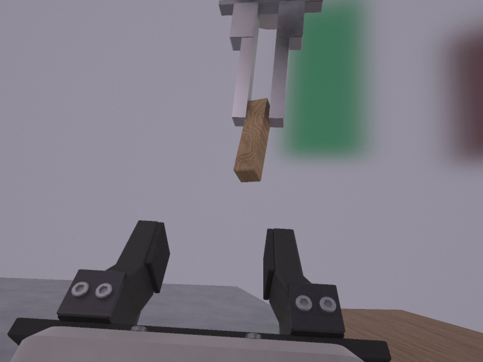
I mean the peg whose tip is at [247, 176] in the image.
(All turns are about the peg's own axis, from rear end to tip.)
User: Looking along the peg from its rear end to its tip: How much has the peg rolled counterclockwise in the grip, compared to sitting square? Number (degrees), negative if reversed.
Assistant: -14.1
